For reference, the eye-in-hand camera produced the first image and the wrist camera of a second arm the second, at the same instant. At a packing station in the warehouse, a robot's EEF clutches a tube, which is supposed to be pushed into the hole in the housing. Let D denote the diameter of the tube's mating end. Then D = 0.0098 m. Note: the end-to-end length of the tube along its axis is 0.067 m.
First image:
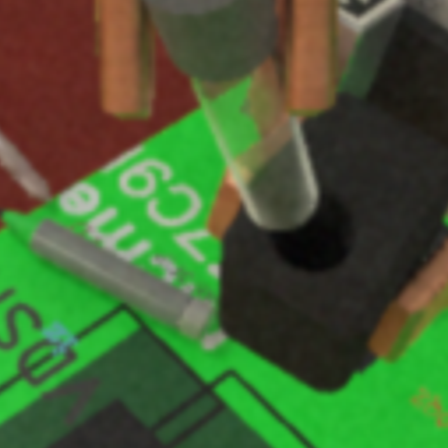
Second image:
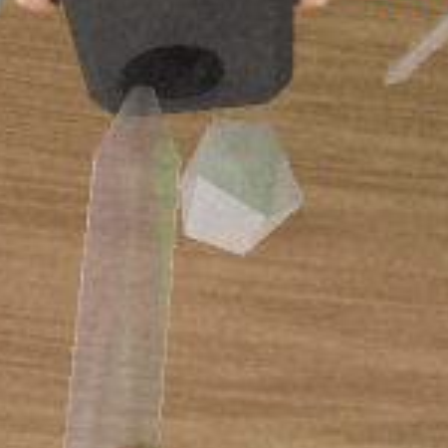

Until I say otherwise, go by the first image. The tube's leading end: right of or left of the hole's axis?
Left
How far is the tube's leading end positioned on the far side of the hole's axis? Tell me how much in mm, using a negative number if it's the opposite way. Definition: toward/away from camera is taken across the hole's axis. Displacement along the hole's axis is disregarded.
+0.6
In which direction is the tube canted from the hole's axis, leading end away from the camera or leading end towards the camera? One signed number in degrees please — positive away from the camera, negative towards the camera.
+4
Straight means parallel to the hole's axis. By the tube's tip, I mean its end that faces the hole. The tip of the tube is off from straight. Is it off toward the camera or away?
away
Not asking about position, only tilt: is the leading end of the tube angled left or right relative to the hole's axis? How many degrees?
Right, 10 degrees
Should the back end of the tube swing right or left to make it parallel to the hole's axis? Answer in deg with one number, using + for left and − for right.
-10
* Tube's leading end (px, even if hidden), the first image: (288, 218)
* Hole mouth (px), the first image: (314, 229)
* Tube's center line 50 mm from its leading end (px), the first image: (228, 48)
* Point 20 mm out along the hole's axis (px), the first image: (327, 169)
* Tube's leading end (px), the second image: (143, 89)
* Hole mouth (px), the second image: (174, 78)
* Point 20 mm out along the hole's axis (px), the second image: (186, 236)
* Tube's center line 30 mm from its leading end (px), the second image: (120, 345)
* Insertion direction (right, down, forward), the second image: [-0.05, -0.79, 0.61]
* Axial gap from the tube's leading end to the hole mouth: 0.6 mm
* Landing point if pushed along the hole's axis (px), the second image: (143, 84)
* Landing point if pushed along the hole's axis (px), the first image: (288, 220)
